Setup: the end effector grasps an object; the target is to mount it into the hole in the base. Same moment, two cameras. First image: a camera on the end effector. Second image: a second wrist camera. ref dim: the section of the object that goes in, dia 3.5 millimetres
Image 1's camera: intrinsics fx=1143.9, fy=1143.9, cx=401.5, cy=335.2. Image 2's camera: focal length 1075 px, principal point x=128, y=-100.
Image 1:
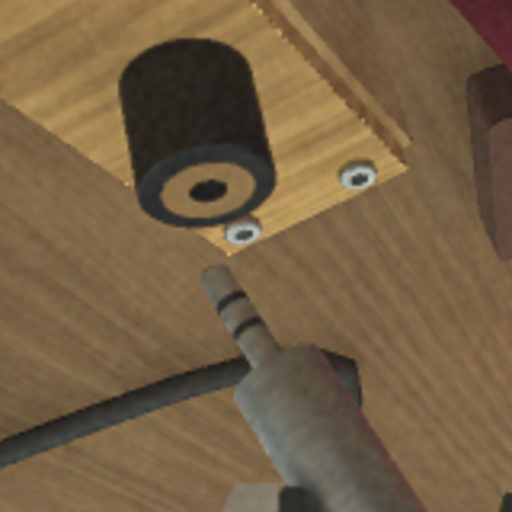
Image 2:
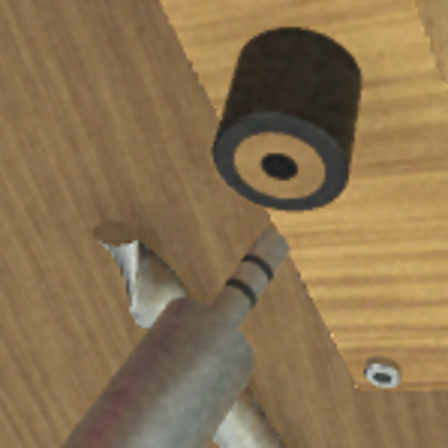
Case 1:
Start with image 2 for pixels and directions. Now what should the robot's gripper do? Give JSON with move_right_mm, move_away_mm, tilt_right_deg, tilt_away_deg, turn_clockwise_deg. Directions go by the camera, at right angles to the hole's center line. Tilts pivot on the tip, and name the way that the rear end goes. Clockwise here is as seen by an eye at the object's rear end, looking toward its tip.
{"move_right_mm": -1.4, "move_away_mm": 0.1, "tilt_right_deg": 18, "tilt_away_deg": 0, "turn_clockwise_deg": 0}
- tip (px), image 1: x=211, y=271
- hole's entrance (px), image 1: x=208, y=190
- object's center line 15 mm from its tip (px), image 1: x=282, y=382
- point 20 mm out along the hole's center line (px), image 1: x=242, y=351
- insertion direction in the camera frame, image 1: [-0.24, -0.87, 0.43]
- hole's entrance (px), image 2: x=279, y=166
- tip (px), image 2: x=277, y=240
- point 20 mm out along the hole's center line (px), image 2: x=246, y=318
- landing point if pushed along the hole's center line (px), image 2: x=291, y=168
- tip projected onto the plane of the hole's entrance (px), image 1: x=196, y=193
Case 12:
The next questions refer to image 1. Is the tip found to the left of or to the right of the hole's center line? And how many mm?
left, 1.4 mm
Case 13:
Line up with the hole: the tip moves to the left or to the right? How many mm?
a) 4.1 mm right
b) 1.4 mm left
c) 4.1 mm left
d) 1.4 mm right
d
